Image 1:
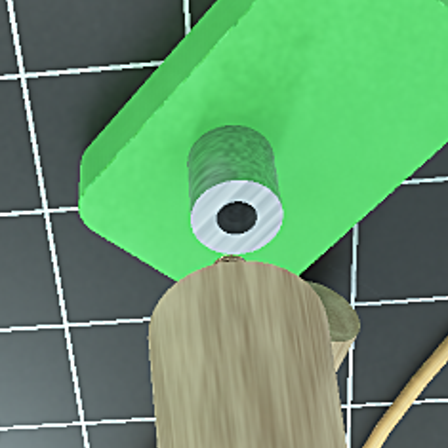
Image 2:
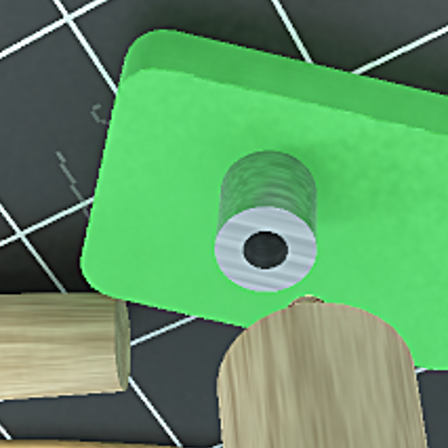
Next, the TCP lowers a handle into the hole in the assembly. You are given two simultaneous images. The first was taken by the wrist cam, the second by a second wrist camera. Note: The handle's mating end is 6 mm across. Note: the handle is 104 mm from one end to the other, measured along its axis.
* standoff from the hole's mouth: 23.5 mm

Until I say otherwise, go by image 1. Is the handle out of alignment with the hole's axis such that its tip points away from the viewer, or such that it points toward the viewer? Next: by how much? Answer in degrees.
away, 5°

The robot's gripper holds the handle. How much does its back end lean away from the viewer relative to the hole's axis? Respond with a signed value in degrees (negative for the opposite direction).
-5
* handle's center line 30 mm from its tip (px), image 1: (246, 405)
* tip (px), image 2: (307, 313)
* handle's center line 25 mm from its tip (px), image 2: (322, 434)
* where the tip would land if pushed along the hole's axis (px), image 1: (221, 178)

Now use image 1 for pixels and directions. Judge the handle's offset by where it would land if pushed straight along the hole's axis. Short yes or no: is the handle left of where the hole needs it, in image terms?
Yes

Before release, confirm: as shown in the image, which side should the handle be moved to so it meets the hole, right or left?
Right
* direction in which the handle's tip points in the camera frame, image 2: [0.02, -0.61, 0.80]
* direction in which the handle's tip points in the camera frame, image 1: [0.02, -0.61, 0.80]
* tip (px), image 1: (230, 270)
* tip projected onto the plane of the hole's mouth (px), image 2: (307, 217)

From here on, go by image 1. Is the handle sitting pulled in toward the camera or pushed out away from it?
Pulled in toward the camera, 8.1 mm.

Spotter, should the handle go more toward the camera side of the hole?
No
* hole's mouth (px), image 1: (236, 218)
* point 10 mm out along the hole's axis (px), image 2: (263, 289)

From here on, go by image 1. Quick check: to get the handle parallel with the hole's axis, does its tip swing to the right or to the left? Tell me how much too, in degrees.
right, 1°

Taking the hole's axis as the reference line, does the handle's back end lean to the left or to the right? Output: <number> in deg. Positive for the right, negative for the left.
1
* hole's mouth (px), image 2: (265, 250)
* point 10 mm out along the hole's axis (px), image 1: (240, 255)

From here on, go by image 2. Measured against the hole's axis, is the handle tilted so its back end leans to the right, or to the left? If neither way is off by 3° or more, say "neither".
right

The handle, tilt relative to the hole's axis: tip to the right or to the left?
left

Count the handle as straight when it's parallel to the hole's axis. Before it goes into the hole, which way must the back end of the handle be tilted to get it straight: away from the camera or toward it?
The back end must be tilted 2° away from the camera.

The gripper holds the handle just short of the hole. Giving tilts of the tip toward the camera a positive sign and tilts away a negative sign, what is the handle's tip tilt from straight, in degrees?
-2°
